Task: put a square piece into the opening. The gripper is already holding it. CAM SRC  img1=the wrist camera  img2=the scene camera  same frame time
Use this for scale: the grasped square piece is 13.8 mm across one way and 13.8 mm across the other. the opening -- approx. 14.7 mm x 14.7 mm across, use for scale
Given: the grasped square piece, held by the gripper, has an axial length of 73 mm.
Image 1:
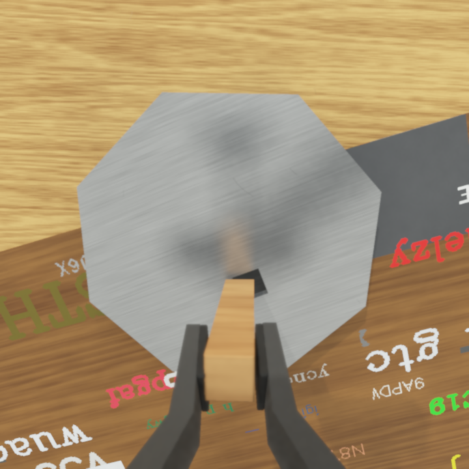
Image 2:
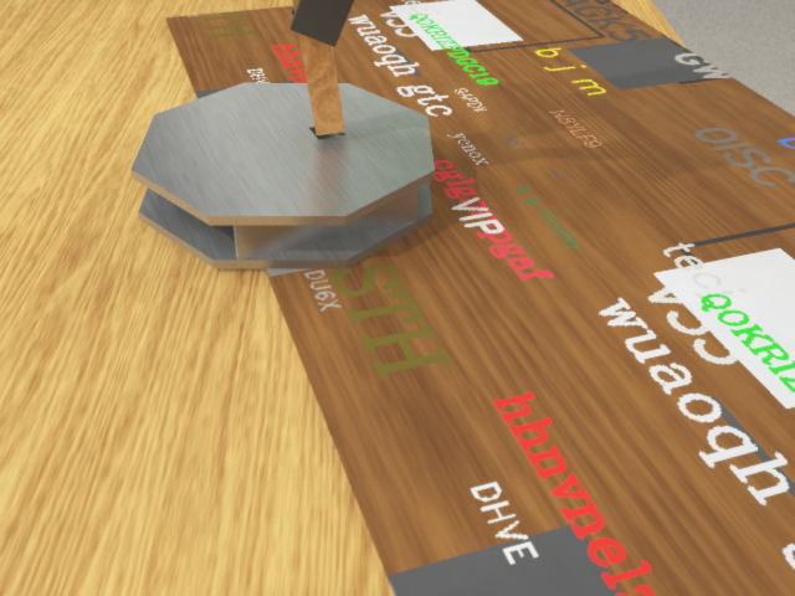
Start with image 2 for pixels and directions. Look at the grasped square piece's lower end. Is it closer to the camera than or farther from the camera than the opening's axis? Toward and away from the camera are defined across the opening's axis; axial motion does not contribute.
closer
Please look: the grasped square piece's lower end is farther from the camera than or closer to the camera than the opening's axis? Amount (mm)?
closer, 5 mm
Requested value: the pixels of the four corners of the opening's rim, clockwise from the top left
(308, 127), (335, 122), (346, 134), (318, 139)
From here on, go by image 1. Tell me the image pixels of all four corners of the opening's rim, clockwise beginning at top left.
(230, 278), (258, 268), (268, 293), (241, 302)
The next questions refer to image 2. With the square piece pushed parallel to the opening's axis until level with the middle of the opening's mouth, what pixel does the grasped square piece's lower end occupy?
(330, 135)
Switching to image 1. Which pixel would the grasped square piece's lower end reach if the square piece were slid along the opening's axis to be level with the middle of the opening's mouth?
(239, 288)
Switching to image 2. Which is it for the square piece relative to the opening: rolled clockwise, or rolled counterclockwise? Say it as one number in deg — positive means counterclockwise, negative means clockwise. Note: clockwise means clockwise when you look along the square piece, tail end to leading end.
-21
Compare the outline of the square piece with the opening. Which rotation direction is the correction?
Counterclockwise
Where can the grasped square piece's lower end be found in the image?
(330, 127)
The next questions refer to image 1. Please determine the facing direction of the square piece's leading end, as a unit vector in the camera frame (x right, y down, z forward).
[0.06, -0.15, 0.99]
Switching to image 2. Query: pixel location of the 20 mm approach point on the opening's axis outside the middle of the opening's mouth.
(326, 94)
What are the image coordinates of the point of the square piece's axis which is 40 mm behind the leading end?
(317, 52)
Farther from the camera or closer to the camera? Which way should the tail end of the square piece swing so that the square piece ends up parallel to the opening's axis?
farther
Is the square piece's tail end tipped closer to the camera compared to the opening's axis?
yes
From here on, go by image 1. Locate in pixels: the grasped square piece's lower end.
(239, 292)
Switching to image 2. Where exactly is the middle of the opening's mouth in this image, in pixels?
(327, 131)
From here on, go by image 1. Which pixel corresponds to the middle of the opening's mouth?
(249, 285)
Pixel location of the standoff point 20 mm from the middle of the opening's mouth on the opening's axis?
(251, 304)
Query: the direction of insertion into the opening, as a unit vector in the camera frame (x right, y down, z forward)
[0.01, -0.27, 0.96]
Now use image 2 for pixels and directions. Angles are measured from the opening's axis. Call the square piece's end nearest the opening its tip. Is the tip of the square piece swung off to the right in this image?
Yes.
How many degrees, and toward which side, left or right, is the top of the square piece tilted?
7 degrees, left
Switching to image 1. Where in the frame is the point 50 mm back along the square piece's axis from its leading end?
(234, 340)
